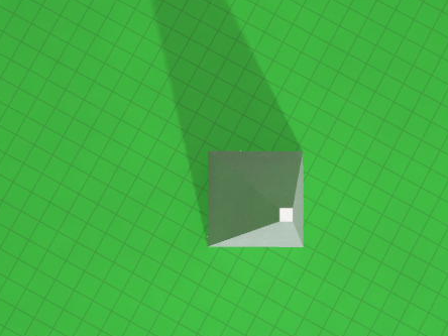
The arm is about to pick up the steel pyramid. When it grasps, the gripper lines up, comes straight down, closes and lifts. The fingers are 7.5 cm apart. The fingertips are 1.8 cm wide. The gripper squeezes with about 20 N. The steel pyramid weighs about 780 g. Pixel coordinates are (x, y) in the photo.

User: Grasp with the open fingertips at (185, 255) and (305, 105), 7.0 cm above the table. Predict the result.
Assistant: It slips out of the fingers as they lift.
